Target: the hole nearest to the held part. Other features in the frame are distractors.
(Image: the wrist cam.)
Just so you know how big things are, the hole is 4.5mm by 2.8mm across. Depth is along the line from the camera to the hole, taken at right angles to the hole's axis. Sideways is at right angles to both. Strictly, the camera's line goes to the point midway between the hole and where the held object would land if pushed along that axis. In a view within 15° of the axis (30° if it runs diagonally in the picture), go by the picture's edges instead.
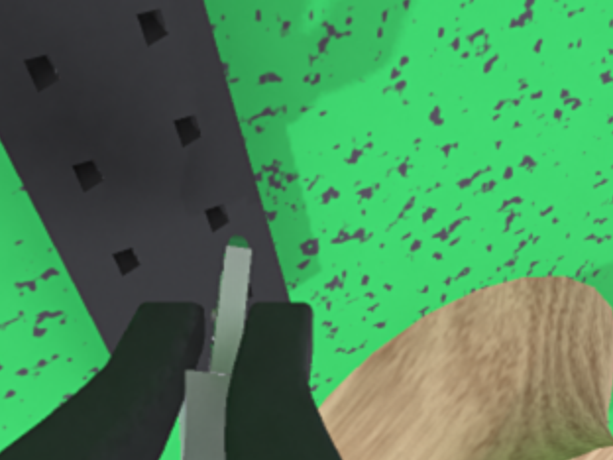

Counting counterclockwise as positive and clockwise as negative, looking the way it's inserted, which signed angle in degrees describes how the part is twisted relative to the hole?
-20°
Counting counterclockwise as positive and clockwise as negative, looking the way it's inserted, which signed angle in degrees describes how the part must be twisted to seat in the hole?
20°
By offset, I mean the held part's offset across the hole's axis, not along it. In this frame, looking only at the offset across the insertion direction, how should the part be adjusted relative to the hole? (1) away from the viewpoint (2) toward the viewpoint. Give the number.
1
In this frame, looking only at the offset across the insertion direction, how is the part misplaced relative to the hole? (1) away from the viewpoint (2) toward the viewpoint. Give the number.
2
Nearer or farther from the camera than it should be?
nearer
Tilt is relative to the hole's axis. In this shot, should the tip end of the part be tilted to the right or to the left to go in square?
It should be tilted to the left.
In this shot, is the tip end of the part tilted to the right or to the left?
It's tilted to the right.
